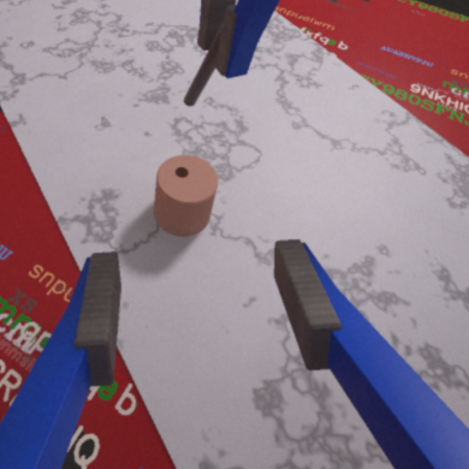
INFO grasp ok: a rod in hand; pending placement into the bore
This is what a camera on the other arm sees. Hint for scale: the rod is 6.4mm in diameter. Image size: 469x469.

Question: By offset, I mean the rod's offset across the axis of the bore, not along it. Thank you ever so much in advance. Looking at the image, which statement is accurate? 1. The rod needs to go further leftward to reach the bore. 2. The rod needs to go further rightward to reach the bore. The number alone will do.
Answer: 2
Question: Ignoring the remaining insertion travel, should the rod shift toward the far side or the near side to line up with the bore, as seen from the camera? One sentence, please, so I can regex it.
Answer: It should shift toward the far side.
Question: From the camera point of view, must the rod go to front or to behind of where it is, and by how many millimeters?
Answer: To behind, 3.4 mm
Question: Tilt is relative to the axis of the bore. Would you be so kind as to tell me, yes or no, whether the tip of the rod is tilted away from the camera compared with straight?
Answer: Yes
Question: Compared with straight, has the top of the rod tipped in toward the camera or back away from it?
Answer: It has tipped 19.2 degrees in toward the camera.
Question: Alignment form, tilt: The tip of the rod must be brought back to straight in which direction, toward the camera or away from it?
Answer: The tip must be brought back 19.2° toward the camera.
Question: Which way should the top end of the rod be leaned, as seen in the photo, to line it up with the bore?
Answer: Left
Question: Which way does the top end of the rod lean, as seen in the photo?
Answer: Right
